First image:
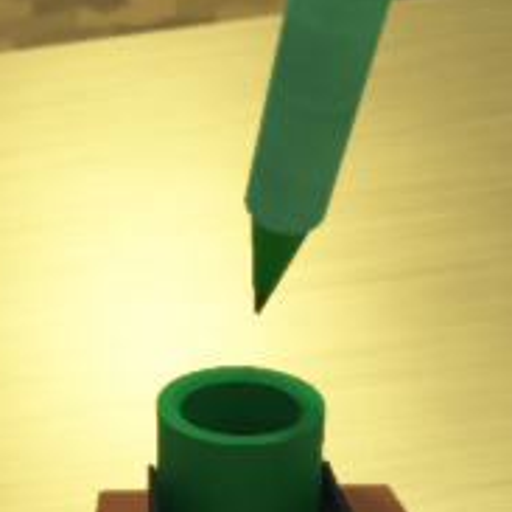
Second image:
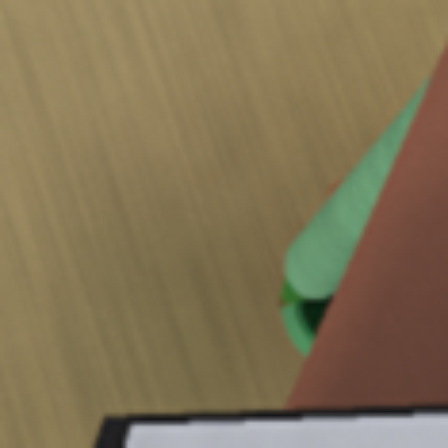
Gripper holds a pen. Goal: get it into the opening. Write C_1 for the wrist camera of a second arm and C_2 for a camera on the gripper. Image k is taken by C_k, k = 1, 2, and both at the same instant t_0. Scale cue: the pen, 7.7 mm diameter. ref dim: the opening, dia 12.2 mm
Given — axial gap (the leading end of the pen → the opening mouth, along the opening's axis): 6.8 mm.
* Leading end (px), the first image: [257, 311]
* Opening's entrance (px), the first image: [240, 402]
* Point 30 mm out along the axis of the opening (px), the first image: [249, 100]
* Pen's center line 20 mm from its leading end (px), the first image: [294, 170]
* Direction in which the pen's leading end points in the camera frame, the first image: [-0.09, 0.60, 0.80]
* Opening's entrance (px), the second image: [347, 294]
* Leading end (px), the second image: [281, 304]
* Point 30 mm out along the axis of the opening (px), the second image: [309, 297]
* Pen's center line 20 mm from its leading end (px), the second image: [326, 252]
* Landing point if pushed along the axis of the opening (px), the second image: [290, 303]
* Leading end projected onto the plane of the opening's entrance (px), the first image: [255, 371]

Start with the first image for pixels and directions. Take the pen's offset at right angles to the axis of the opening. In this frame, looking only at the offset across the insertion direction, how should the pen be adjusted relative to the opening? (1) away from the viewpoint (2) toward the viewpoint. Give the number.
2

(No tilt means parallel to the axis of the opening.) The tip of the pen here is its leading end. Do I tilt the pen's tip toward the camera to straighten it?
Yes.

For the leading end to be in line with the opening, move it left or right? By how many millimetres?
1 mm left

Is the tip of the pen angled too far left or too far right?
Too far left

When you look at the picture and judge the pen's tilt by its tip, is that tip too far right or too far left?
The tip is too far left.

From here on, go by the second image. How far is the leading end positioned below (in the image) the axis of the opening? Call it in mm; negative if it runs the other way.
1
